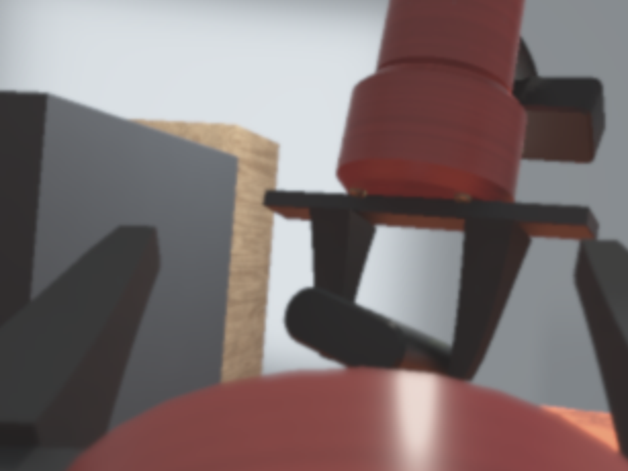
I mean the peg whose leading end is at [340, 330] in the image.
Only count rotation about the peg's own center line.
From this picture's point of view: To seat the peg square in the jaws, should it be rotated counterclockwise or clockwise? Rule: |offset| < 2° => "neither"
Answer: Counterclockwise
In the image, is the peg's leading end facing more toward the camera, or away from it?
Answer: Toward
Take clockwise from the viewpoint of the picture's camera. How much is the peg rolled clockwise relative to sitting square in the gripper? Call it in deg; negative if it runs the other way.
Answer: 16
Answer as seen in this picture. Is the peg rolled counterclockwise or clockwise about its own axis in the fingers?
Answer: Clockwise
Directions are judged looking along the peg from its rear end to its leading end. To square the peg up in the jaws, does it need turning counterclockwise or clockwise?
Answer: Clockwise
